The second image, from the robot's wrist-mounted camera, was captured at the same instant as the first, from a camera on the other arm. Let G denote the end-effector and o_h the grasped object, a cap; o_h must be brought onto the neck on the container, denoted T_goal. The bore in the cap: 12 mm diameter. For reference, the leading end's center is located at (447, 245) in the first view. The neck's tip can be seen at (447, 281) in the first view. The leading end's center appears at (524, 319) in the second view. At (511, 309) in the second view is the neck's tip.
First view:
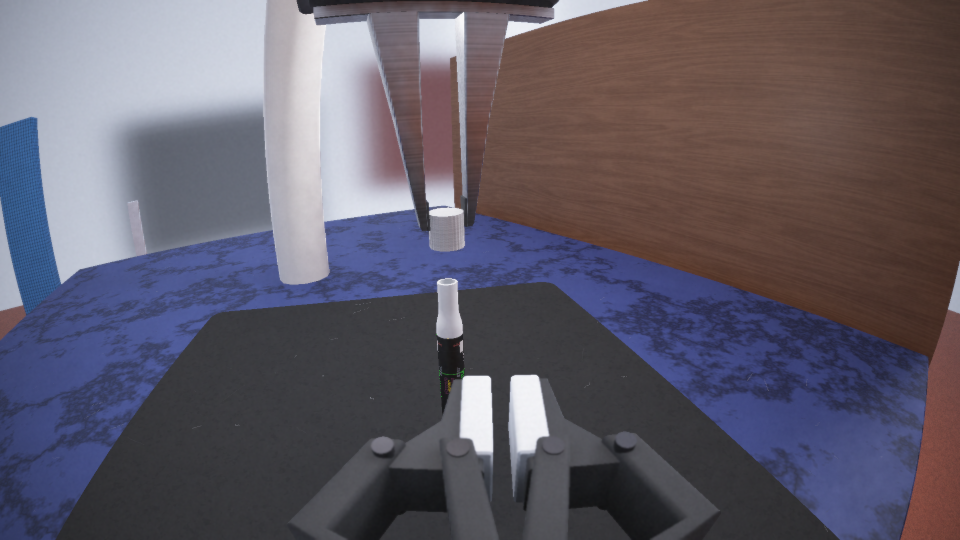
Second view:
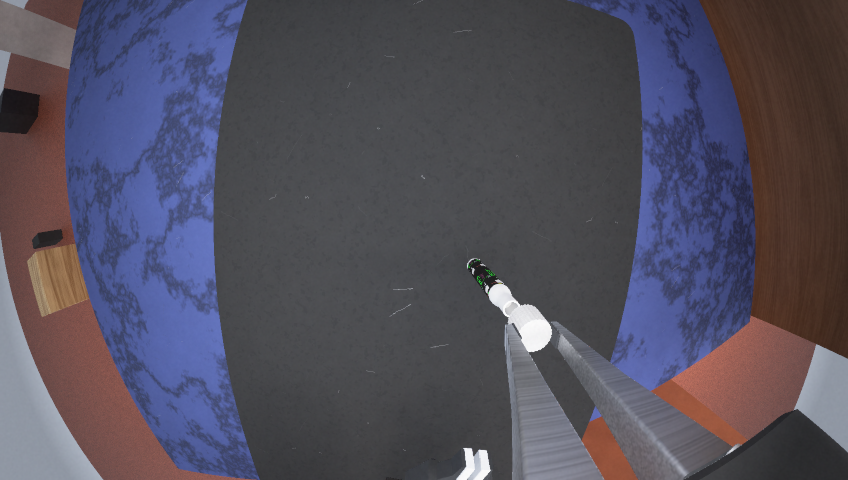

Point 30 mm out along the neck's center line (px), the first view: (444, 223)
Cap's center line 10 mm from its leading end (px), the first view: (446, 226)
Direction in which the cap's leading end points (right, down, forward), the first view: [0.03, 0.92, 0.39]
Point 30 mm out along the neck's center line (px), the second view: (529, 330)
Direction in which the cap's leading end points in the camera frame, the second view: [0.00, -0.21, 0.98]
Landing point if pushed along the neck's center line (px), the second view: (513, 307)
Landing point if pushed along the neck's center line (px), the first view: (448, 280)
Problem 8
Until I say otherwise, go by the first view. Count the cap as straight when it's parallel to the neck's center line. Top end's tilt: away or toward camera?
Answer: toward
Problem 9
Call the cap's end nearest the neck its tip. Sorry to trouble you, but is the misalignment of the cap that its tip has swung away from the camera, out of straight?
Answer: Yes
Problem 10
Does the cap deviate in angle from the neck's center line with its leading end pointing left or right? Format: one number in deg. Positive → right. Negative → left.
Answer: 1
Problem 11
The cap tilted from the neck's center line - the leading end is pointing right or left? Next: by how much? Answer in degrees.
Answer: 1° right
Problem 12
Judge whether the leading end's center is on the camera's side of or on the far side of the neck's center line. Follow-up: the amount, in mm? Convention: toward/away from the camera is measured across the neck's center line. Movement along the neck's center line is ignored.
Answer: 0.9 mm to the far side
